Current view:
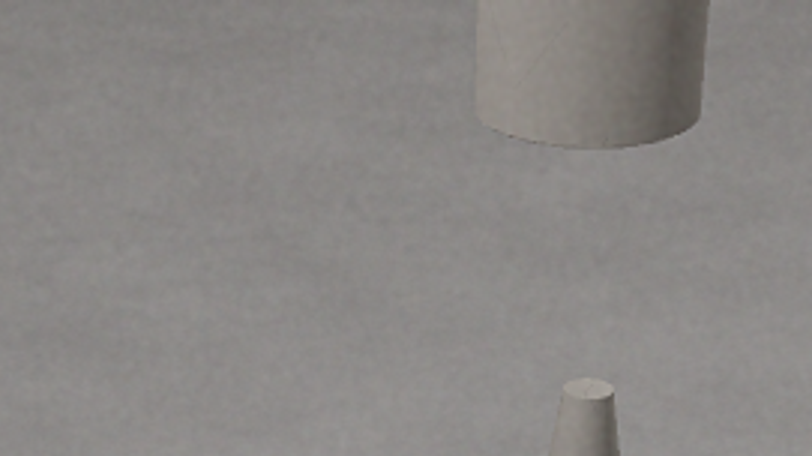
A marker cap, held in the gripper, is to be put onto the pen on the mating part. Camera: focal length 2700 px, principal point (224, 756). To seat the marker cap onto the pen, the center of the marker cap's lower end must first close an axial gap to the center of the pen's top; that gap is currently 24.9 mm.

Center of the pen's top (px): (588, 388)
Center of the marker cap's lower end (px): (586, 112)
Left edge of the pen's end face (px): (563, 387)
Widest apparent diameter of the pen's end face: 50 px
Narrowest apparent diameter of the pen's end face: 20 px
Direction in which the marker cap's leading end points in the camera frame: [0.01, 0.85, 0.52]
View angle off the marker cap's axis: 72 degrees
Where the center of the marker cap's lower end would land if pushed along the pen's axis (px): (569, 398)
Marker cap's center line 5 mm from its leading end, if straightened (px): (590, 51)
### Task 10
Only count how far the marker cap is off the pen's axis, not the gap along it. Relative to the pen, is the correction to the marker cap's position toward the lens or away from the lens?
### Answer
Away from the lens
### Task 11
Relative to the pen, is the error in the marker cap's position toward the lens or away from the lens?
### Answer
Toward the lens
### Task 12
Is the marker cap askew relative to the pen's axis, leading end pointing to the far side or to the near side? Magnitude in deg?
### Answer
0 degrees
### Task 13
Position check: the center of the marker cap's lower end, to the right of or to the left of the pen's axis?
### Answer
Left
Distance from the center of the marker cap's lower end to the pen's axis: 2.7 mm
